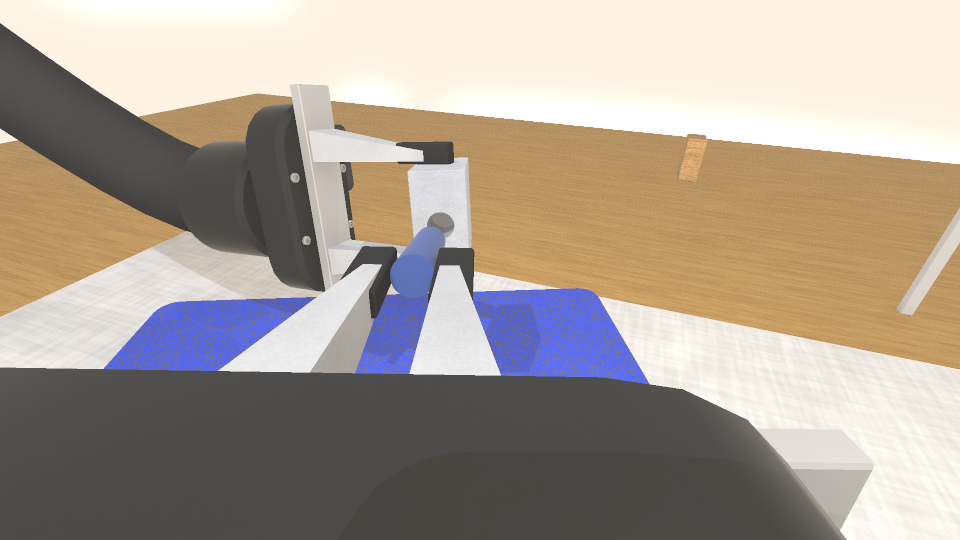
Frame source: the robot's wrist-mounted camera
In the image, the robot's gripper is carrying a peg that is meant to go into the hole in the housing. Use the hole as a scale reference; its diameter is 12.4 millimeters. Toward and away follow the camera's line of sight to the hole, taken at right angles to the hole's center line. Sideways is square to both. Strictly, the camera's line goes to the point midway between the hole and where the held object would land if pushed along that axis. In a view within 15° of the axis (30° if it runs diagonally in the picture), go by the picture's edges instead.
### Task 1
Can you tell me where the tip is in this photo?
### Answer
(430, 241)
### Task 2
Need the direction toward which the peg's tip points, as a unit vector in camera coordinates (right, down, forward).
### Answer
[-0.03, -0.21, 0.98]
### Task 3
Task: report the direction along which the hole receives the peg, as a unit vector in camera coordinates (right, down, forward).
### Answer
[0.00, -0.34, 0.94]
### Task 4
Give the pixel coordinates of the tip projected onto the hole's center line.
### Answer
(435, 241)
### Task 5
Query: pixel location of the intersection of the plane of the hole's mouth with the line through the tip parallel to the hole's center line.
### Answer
(436, 225)
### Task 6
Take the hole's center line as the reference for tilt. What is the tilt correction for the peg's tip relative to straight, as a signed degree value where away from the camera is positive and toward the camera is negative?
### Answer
-8°
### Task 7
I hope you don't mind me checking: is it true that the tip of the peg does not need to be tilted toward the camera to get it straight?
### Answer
No
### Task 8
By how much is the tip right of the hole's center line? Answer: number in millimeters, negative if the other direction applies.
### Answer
-2
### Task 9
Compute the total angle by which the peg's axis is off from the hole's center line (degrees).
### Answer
8
